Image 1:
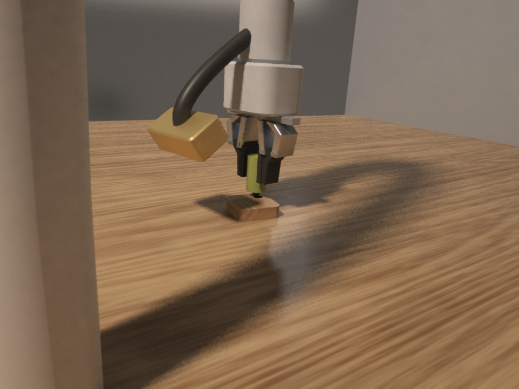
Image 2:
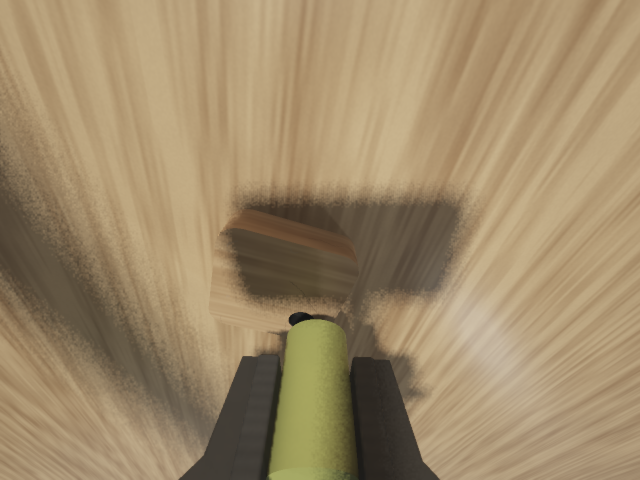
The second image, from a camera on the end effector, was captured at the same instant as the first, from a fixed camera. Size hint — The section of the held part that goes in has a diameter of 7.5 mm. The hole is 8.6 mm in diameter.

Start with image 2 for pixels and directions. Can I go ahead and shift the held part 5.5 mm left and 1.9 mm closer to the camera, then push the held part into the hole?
Yes. It's already straight, so go ahead.
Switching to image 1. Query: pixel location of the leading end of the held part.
[255, 194]
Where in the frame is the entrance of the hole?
[257, 196]
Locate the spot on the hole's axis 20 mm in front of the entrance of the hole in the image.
[258, 177]
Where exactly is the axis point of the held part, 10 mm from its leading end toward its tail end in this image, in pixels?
[256, 185]
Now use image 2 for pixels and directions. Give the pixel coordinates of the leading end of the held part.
[316, 325]
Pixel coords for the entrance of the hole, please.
[301, 320]
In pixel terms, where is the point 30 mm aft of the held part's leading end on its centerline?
[314, 427]
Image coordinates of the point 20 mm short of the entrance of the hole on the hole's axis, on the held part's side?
[295, 380]
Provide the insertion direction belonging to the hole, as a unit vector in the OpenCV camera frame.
[0.01, -0.55, 0.84]
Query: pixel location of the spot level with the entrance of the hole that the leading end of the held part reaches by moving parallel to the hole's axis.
[317, 325]
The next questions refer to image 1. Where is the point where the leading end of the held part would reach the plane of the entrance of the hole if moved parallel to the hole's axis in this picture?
[255, 194]
